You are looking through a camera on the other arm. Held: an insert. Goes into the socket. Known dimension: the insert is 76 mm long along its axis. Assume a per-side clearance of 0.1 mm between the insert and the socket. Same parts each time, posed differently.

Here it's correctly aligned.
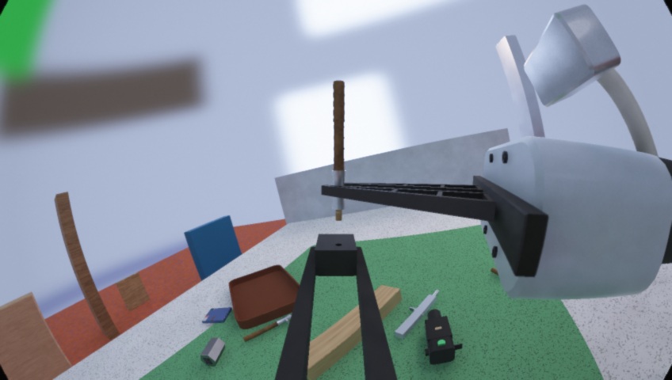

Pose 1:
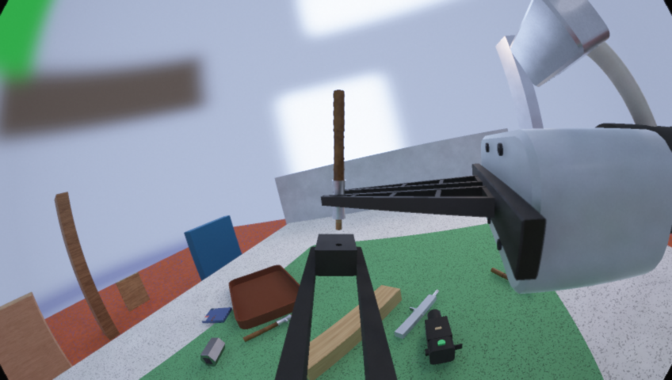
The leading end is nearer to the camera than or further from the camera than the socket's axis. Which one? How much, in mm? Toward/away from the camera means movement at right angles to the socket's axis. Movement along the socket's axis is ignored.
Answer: 0 mm

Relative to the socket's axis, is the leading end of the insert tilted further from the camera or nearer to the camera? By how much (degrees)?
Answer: 0 deg

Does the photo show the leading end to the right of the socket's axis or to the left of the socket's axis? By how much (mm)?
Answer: 0 mm

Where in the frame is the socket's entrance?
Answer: (338,244)

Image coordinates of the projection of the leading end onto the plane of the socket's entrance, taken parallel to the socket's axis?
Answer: (338,244)

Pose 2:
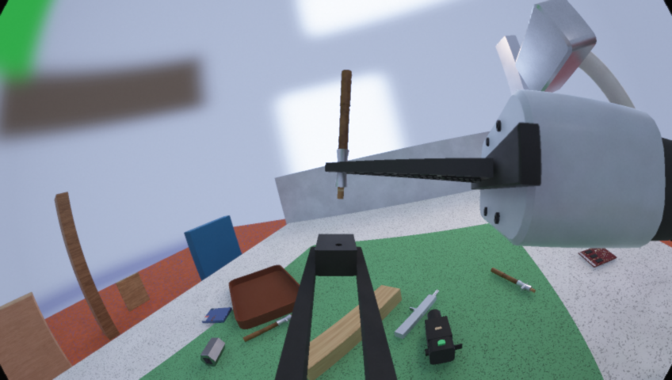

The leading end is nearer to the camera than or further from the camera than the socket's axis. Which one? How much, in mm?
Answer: further, 3 mm

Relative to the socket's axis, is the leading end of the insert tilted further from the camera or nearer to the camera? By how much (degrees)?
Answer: nearer, 6 deg

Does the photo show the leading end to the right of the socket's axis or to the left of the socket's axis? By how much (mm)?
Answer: right, 1 mm

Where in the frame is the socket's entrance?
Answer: (338,244)

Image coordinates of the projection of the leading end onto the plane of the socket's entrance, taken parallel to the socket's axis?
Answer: (340,242)

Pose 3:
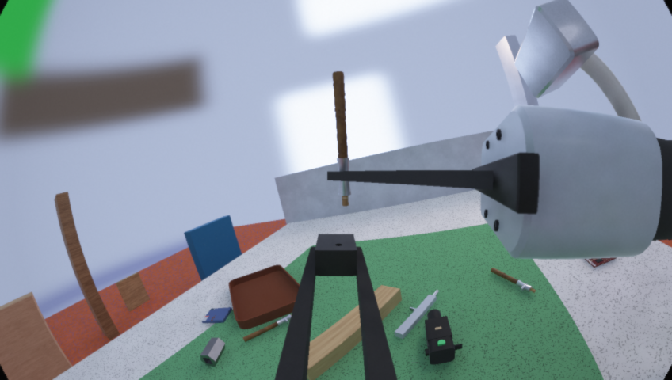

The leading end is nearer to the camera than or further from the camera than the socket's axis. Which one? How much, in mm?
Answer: further, 8 mm

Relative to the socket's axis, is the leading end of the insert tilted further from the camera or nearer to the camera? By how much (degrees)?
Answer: further, 4 deg

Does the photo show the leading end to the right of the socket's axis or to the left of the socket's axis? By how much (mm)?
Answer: right, 4 mm

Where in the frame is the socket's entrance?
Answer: (338,244)

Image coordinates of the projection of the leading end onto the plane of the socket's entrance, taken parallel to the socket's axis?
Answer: (345,240)

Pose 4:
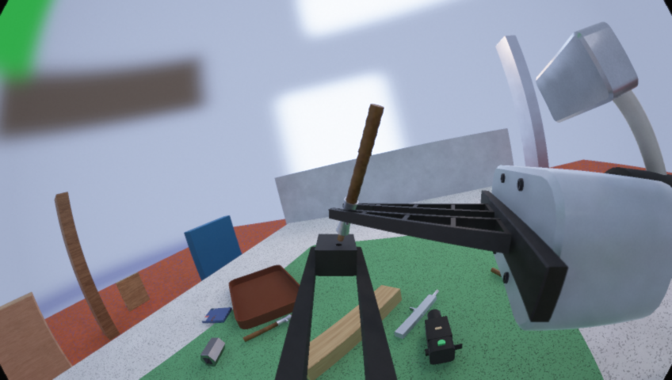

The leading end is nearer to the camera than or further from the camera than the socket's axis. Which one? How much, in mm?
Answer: further, 1 mm

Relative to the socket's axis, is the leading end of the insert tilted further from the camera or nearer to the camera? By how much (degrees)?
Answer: further, 24 deg

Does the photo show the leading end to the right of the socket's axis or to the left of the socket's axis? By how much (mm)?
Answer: right, 1 mm

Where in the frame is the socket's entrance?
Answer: (338,244)

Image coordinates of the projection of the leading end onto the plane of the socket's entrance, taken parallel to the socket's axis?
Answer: (340,243)

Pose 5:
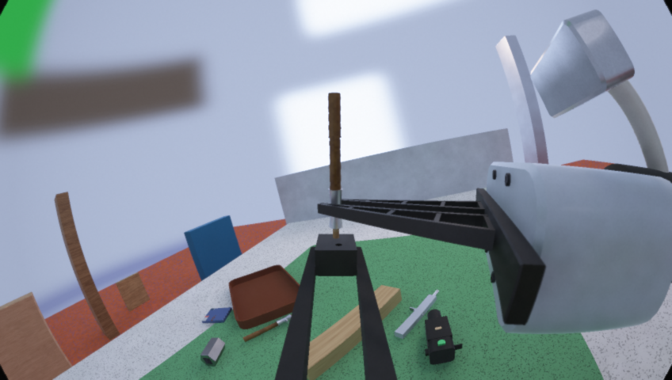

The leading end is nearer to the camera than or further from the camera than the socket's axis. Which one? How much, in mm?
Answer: nearer, 3 mm

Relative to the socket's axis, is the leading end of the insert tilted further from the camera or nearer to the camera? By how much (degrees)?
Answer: further, 6 deg

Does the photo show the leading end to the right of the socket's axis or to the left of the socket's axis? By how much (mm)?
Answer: left, 2 mm

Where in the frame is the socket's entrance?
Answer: (338,244)

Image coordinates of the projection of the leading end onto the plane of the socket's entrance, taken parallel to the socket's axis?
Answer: (336,246)

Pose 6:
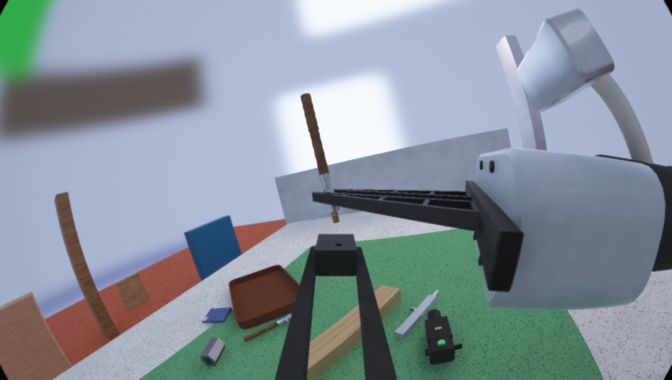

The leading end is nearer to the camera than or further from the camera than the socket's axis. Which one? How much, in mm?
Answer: 0 mm

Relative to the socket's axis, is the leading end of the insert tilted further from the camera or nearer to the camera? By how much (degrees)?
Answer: nearer, 9 deg

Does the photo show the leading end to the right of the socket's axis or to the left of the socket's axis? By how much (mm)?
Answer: left, 1 mm

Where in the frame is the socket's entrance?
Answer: (338,244)

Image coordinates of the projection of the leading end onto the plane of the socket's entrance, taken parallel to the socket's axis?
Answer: (336,244)

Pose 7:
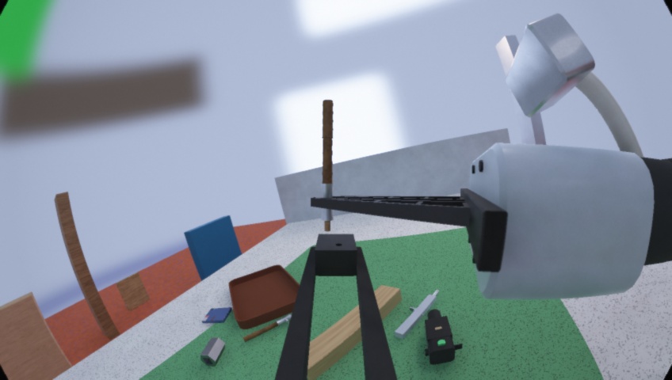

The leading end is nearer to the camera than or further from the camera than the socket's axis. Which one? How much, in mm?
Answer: further, 5 mm

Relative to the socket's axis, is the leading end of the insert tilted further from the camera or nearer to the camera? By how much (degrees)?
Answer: nearer, 5 deg

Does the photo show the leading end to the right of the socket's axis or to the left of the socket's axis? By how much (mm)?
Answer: left, 6 mm

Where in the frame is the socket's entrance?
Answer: (338,244)

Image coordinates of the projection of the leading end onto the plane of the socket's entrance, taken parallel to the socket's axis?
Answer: (327,241)
